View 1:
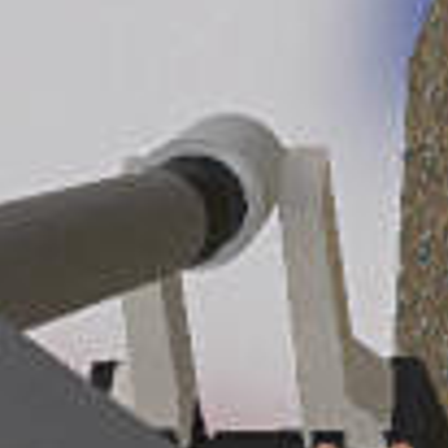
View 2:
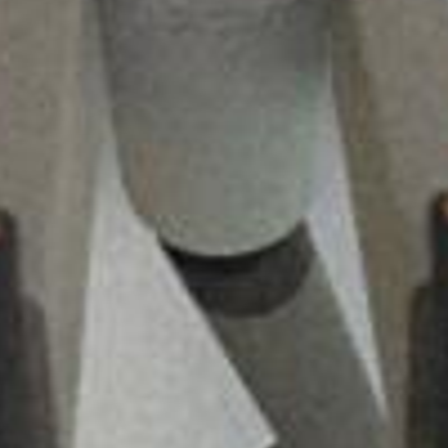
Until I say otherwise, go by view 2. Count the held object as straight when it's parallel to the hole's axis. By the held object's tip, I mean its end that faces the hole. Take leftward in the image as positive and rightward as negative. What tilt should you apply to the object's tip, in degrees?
-11°

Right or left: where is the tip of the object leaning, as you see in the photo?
left

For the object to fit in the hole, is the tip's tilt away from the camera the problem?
No

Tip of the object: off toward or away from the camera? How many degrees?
Toward, 3°
